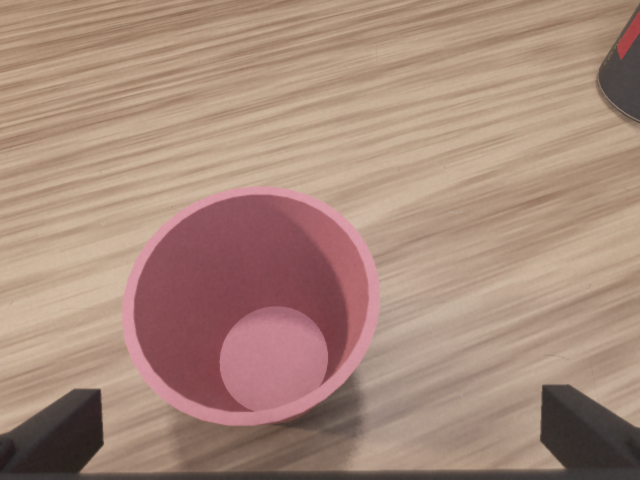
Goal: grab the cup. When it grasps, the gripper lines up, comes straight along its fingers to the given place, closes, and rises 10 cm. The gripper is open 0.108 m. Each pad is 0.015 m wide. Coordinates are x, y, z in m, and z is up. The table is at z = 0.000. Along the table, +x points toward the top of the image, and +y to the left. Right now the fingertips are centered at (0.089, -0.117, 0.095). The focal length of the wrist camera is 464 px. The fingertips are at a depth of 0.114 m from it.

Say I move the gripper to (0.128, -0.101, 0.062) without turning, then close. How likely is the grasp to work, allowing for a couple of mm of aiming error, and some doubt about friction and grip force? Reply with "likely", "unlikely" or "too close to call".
likely
